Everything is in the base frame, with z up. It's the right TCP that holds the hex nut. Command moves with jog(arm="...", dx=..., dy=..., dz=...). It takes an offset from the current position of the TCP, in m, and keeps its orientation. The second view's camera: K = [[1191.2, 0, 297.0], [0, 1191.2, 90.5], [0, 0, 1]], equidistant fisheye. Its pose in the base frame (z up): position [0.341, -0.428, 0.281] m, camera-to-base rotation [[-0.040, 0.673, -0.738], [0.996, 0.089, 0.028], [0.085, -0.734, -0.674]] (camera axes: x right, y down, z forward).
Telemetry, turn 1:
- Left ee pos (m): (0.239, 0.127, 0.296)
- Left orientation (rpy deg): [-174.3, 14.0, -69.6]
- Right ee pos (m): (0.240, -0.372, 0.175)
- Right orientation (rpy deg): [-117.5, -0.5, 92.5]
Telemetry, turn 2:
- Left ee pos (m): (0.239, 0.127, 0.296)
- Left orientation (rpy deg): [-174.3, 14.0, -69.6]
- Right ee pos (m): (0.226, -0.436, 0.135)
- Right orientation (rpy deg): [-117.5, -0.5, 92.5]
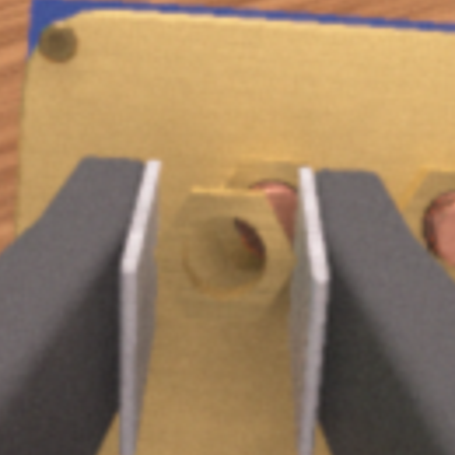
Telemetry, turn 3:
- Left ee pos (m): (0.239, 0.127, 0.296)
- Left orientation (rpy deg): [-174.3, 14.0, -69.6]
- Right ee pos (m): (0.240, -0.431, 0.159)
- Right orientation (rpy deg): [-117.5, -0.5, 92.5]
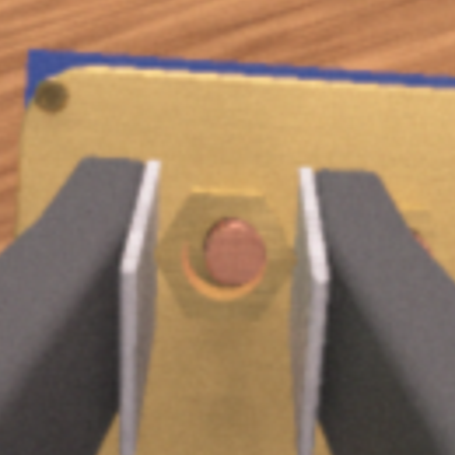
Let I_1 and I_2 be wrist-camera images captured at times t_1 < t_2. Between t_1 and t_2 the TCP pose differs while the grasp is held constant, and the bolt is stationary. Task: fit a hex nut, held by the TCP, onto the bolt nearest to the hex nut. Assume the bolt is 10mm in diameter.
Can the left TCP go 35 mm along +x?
jog(arm="left", dx=0.035, dy=0.000, dz=0.000)

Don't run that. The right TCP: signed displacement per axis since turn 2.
(0.014, 0.005, 0.024)
